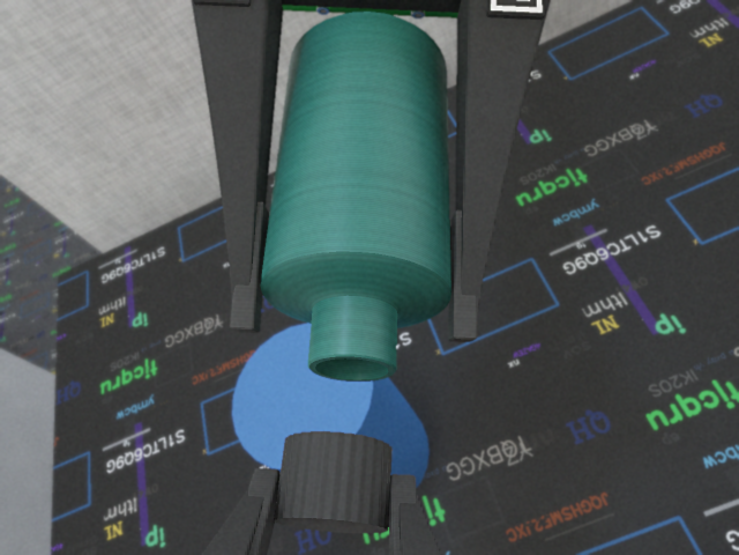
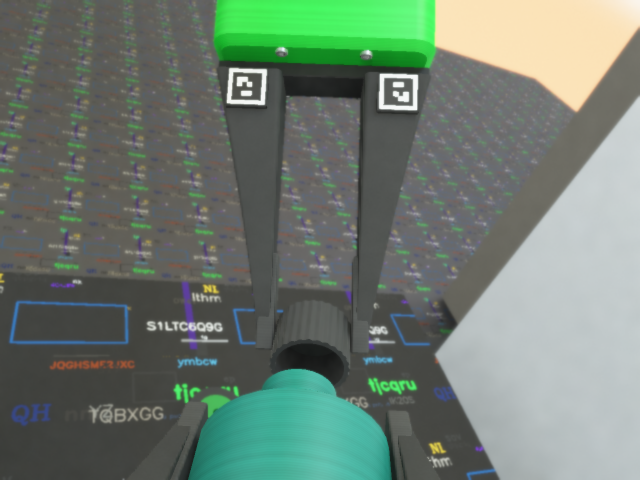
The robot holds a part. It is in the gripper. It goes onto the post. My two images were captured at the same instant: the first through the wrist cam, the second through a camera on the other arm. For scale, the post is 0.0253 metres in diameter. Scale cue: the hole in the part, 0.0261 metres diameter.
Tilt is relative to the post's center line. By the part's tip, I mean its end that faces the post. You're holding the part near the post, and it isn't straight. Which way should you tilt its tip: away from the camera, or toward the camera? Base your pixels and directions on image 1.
toward
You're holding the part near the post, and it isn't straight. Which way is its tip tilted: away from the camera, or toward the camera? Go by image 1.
away
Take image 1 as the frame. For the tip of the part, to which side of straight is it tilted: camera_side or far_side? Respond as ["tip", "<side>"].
["tip", "far_side"]
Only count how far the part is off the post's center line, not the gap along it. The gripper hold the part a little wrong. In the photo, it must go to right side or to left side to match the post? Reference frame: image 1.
Right side
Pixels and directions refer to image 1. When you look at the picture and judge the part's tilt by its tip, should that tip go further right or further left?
The tip should go further left.
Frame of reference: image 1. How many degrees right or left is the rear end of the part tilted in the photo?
2° left.
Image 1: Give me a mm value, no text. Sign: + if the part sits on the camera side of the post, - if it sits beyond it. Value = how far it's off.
-7.5
